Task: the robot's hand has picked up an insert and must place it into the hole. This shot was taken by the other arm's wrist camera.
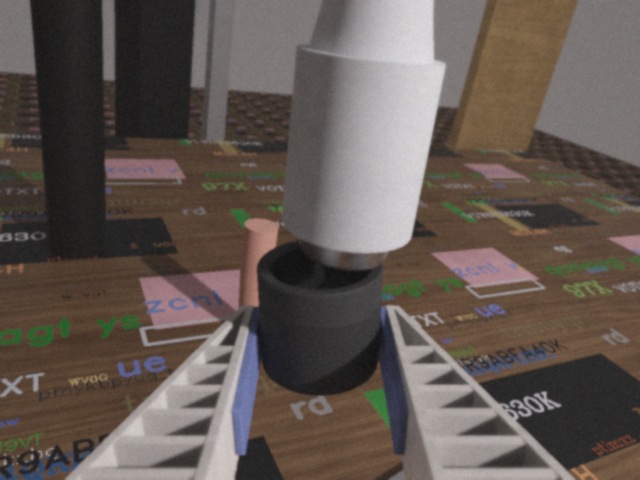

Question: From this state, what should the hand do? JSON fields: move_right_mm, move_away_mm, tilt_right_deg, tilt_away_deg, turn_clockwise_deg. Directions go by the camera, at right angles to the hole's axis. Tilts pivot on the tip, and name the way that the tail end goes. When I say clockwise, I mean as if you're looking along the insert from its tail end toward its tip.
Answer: {"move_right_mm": -4.7, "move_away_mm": 1.1, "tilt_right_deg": -6, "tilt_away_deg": 0, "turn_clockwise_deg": 0}
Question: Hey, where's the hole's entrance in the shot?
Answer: (319, 263)
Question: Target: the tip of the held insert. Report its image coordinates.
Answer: (342, 250)
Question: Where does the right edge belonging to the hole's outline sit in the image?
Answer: (368, 263)
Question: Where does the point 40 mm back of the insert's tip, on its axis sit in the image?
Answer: (372, 43)
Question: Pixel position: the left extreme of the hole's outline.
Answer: (271, 262)
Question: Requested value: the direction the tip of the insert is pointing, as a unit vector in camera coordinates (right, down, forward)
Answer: [-0.11, 0.91, 0.41]
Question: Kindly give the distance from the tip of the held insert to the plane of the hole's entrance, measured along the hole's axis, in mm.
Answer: 4 mm
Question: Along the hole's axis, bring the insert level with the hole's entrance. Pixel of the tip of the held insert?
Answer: (342, 266)
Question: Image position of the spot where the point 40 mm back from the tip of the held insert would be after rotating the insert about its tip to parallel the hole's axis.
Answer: (346, 41)
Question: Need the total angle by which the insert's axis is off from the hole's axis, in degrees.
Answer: 6 deg
